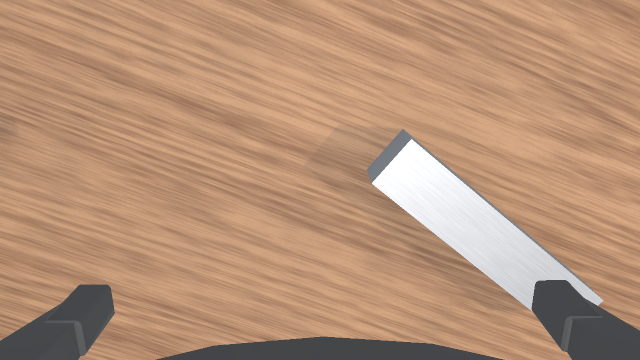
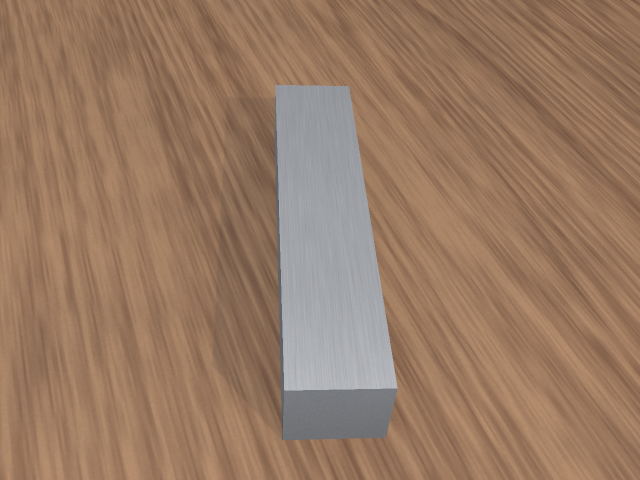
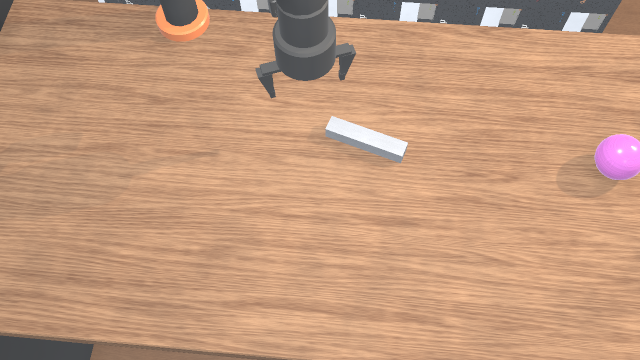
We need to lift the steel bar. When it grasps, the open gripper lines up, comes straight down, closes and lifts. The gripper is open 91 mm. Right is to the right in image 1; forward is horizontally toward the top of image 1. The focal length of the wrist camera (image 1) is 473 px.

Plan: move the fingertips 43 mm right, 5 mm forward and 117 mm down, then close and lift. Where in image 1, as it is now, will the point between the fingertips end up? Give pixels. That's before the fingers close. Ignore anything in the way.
(417, 145)

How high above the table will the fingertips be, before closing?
11 mm

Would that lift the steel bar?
No.
